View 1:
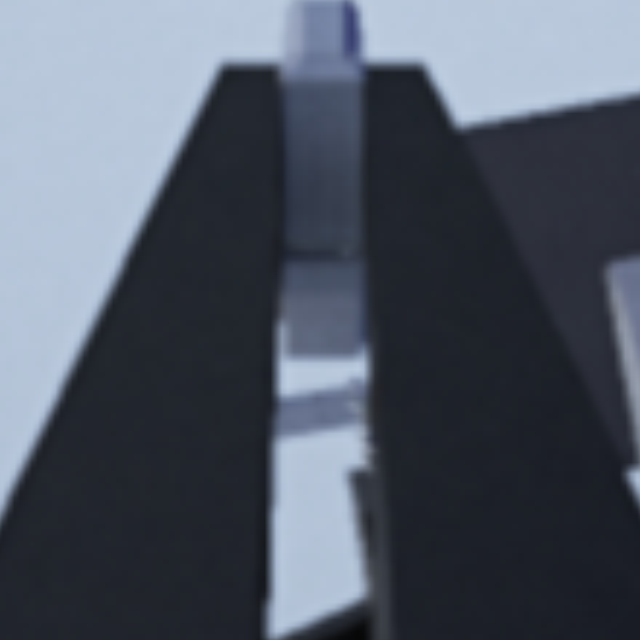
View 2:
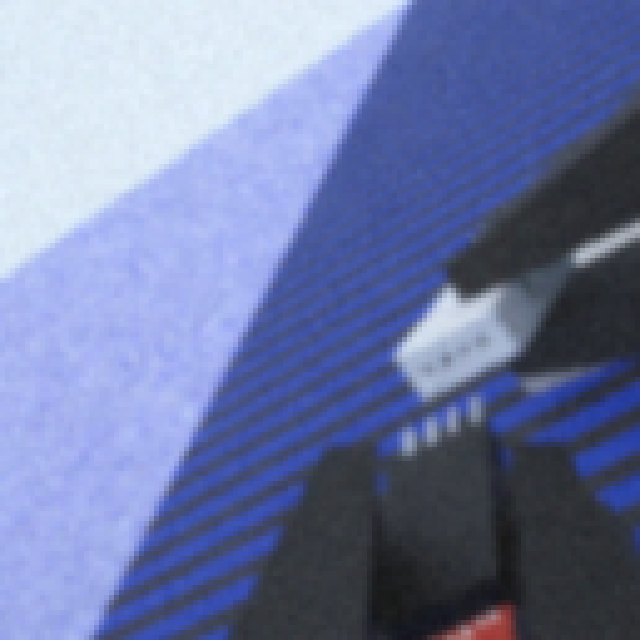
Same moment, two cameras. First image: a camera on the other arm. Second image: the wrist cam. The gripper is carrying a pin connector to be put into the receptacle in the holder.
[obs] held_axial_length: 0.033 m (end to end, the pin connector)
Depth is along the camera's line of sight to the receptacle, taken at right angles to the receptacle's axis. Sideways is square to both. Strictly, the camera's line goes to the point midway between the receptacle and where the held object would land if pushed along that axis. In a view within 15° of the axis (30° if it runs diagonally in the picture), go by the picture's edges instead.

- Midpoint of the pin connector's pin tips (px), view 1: (359,389)
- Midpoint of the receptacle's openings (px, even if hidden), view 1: (322,313)
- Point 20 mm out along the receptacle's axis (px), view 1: (321,540)
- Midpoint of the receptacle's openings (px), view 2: (455,356)
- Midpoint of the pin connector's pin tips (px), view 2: (443,416)
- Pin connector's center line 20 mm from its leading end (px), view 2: (445,528)
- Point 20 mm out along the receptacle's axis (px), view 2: (385,458)
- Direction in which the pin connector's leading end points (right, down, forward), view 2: [-0.02, -0.33, 0.94]
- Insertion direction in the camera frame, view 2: [0.32, -0.36, 0.88]
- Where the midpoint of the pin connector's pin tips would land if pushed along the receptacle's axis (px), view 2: (466,381)
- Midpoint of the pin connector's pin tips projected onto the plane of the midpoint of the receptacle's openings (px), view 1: (360,308)
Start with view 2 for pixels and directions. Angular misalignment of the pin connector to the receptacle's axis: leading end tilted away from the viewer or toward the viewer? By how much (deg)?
13° away
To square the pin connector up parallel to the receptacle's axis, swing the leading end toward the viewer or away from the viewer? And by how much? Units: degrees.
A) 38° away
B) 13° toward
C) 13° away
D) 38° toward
B
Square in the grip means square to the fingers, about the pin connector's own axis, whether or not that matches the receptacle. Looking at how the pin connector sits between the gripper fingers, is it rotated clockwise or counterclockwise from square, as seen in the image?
Counterclockwise
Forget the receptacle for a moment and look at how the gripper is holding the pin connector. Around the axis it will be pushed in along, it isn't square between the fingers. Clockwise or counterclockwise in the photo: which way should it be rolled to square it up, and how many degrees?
clockwise, 28 degrees
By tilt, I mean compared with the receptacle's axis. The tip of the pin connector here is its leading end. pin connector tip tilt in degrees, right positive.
-16
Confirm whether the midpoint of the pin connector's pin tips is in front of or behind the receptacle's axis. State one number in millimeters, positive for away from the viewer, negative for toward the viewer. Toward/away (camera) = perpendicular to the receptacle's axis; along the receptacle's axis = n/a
2
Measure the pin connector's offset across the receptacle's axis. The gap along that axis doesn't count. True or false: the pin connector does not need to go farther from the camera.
True
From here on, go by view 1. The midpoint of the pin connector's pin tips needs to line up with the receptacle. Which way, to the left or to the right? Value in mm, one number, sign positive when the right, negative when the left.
-3
